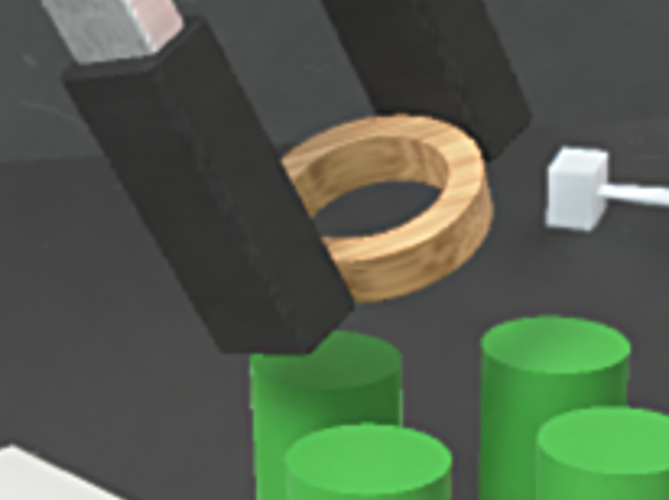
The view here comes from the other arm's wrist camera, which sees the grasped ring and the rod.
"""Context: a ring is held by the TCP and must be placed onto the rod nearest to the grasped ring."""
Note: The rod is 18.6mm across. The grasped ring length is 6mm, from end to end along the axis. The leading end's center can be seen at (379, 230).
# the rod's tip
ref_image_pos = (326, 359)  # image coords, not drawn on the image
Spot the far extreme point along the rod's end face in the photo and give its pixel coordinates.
(326, 330)
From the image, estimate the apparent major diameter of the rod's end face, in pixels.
151 px
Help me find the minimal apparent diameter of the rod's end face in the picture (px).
58 px
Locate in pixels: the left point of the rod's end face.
(250, 359)
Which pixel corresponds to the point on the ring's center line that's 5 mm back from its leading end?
(370, 194)
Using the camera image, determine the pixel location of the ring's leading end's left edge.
(268, 250)
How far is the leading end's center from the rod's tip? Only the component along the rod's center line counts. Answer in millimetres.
16.5 mm
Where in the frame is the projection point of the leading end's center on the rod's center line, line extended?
(322, 225)
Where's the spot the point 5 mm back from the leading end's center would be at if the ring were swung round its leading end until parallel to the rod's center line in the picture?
(379, 187)
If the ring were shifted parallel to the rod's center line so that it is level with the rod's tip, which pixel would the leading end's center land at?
(381, 363)
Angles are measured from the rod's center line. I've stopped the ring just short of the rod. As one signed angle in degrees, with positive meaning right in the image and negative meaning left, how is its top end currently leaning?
-12.4°
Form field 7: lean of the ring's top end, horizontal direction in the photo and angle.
Left, 12.4°
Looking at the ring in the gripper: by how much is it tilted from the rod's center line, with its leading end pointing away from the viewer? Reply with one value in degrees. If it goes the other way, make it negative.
16.7
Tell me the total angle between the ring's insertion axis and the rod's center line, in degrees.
20.7°
